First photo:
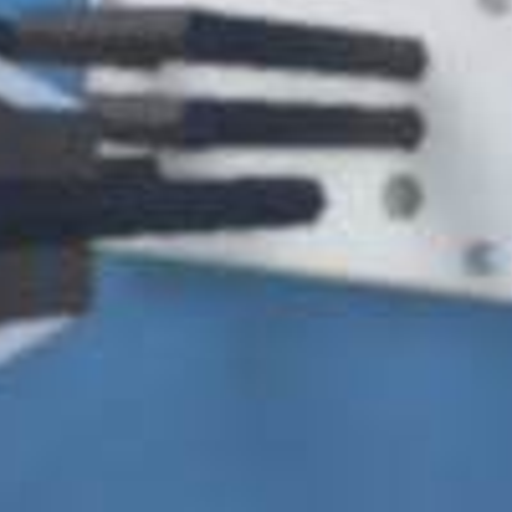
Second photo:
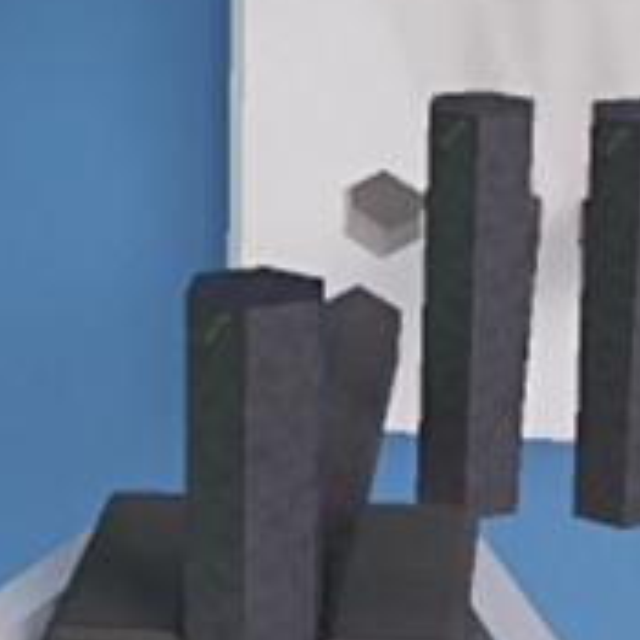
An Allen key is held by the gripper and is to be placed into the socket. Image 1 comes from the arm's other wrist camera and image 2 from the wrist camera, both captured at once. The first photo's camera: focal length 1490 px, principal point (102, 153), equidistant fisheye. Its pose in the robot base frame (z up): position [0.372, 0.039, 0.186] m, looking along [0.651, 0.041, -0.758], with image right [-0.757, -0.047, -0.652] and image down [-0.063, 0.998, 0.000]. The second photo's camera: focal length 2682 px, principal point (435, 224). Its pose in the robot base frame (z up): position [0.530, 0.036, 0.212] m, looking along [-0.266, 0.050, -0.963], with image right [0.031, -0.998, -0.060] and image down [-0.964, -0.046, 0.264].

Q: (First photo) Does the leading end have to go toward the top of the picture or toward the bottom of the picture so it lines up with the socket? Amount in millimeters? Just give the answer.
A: 0.2 mm down
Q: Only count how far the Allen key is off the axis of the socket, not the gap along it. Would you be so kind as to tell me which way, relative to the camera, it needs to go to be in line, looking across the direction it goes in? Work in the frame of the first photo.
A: Away from the camera
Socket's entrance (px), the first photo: (401, 197)
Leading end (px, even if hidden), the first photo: (307, 200)
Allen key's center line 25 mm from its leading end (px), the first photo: (184, 205)
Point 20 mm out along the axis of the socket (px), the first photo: (324, 201)
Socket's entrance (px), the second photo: (382, 213)
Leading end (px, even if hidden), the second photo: (357, 330)
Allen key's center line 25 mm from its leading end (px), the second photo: (323, 451)
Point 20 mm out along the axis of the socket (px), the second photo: (360, 285)
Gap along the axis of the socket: 26.5 mm
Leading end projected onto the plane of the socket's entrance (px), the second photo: (386, 231)
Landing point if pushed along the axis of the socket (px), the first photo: (410, 195)
